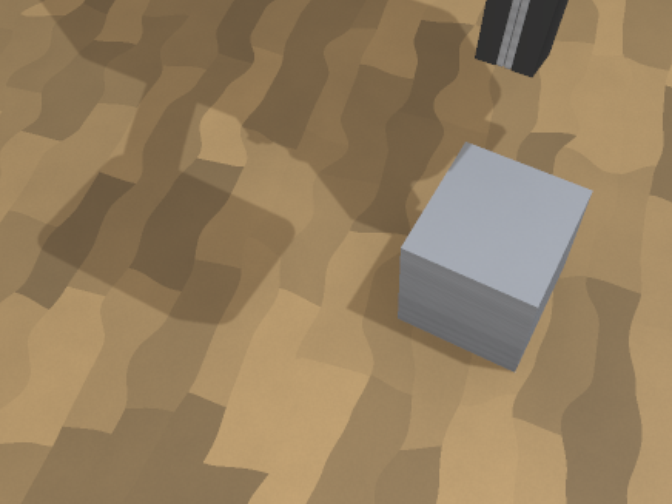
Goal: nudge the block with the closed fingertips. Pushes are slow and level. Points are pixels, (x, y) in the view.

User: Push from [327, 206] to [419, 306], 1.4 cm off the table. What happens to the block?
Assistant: It slides, and turns counterclockwise by about 15° (seen from above).
